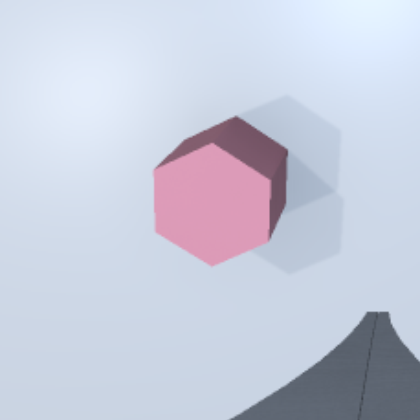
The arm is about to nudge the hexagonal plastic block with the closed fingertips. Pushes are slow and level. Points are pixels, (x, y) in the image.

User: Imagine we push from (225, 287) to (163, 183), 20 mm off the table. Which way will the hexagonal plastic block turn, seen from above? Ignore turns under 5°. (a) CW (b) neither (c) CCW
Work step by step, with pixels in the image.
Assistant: In the image, it goes mostly up.
The center of mass is at (224, 188).
The push's line passes left of the center of mass.
Pushing up, left of the center of mass, turns it clockwise.
Answer: a
